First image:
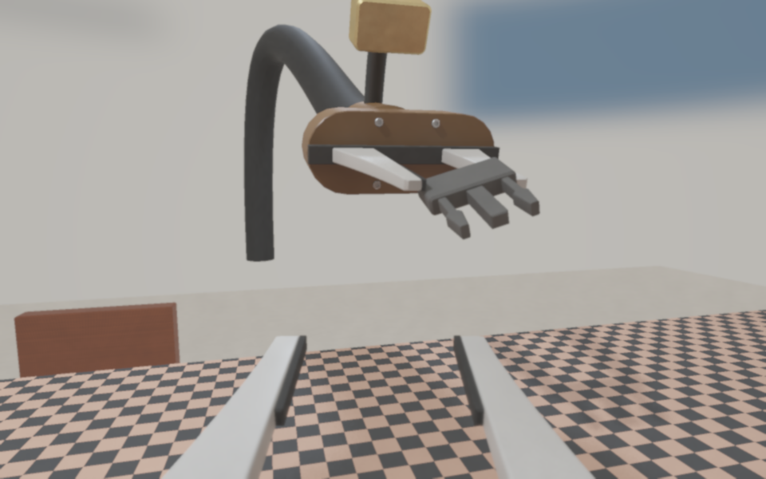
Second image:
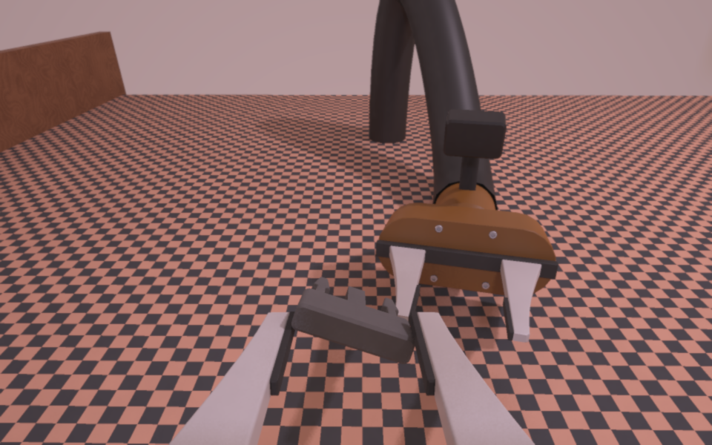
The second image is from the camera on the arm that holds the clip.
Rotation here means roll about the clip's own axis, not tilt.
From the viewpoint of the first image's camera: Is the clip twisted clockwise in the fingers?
No
